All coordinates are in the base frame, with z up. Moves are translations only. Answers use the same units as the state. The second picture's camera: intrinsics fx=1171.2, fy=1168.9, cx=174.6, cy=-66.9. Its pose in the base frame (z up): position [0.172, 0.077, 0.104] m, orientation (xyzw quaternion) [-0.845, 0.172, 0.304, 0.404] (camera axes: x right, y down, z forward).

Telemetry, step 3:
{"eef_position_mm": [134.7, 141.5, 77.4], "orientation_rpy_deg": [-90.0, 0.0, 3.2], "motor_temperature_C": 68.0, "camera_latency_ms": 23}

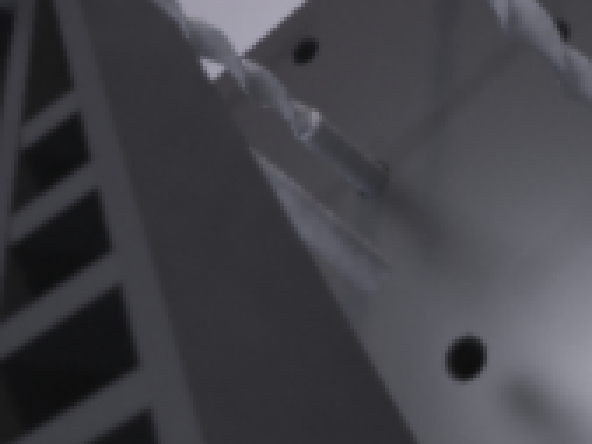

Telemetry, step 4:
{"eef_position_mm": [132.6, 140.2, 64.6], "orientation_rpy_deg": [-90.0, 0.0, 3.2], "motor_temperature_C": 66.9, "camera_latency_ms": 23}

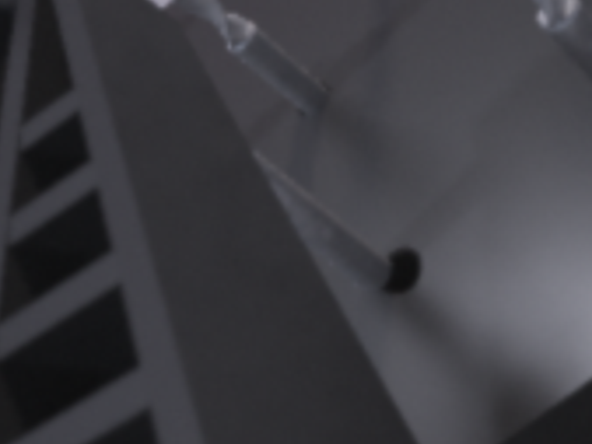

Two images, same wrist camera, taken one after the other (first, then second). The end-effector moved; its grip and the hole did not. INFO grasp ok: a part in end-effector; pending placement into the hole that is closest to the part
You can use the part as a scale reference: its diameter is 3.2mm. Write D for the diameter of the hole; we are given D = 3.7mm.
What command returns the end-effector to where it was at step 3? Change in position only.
[2.1, 1.3, 12.8]

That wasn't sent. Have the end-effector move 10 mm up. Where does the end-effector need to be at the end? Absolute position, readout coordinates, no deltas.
[132.6, 140.2, 74.6]
